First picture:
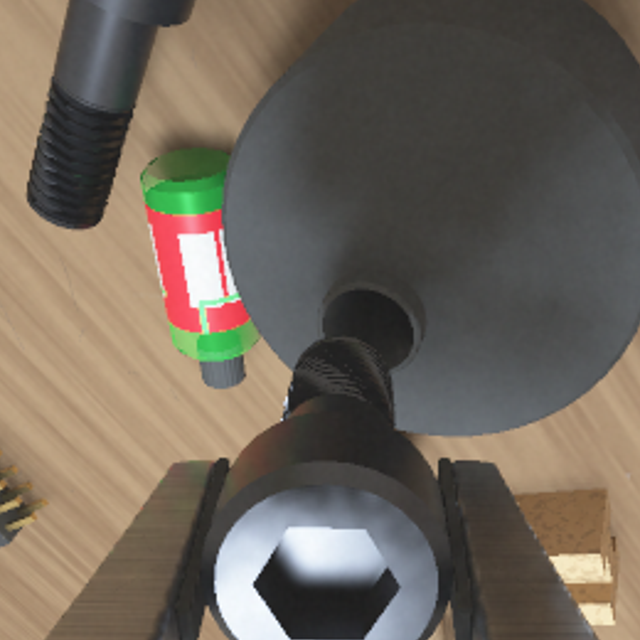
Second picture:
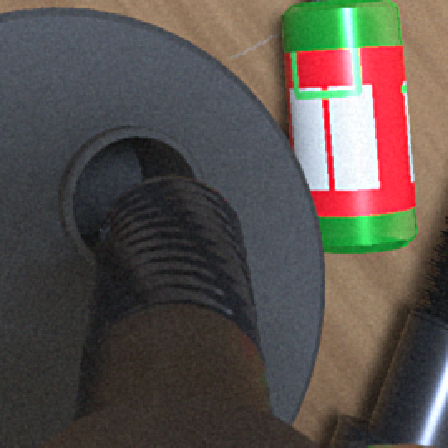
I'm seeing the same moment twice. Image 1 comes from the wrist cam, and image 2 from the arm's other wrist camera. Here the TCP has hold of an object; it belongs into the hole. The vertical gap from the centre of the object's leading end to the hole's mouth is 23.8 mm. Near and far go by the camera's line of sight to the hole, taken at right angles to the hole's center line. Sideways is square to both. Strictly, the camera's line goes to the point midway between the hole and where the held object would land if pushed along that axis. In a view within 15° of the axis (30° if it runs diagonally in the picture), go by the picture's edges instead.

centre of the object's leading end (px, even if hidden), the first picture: (341, 383)
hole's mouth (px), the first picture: (367, 332)
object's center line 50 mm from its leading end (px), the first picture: (334, 488)
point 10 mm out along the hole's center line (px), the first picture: (356, 356)
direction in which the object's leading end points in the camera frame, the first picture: [0.00, -0.43, 0.90]
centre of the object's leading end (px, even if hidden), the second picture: (170, 241)
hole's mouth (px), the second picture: (137, 202)
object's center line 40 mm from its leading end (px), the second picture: (173, 422)
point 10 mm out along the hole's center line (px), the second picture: (151, 209)
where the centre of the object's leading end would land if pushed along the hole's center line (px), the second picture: (132, 220)
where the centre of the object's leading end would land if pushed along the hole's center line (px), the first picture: (371, 321)

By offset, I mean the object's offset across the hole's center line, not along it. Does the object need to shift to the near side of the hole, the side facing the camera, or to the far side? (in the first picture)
far

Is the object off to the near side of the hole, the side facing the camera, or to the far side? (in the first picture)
near

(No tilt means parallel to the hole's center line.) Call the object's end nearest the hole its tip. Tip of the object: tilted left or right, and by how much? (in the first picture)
Left by 6°

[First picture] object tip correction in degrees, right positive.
6

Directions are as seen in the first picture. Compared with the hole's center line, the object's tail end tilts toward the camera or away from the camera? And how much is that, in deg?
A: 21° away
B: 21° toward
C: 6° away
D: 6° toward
B
